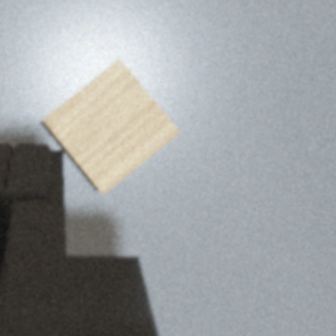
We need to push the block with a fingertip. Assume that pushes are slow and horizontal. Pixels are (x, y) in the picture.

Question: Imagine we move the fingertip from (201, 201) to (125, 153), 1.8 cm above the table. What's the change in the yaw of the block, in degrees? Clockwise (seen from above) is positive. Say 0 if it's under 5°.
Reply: 16
